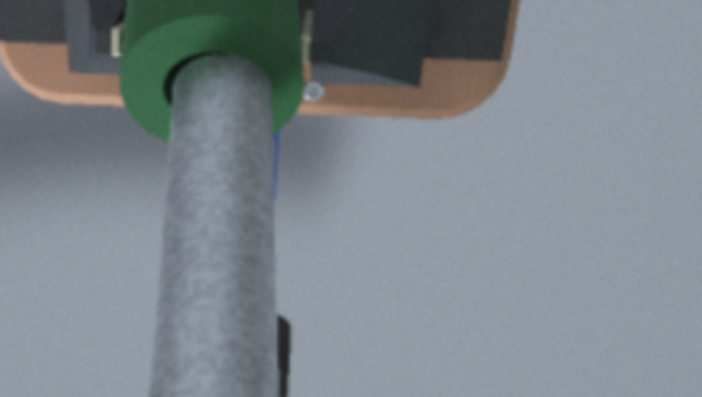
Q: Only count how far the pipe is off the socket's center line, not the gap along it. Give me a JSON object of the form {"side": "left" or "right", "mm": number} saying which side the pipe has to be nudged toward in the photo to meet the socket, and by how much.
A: {"side": "left", "mm": 1.6}
